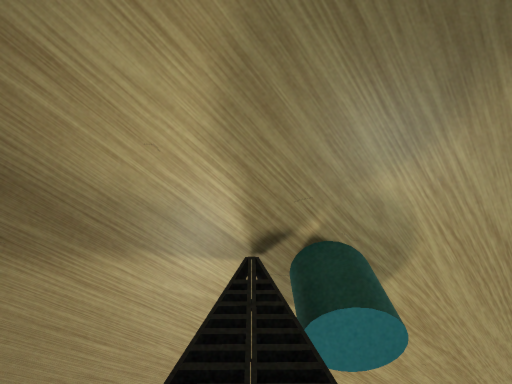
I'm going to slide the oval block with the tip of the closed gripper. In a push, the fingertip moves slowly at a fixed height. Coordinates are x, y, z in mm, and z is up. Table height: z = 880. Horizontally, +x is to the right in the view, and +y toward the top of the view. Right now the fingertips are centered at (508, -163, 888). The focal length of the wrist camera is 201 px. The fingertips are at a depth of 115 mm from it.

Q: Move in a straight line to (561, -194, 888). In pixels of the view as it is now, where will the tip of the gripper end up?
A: (333, 294)

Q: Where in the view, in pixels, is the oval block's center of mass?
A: (341, 308)

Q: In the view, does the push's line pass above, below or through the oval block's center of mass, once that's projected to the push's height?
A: Through it

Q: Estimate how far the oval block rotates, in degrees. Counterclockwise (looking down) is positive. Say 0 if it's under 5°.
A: 0
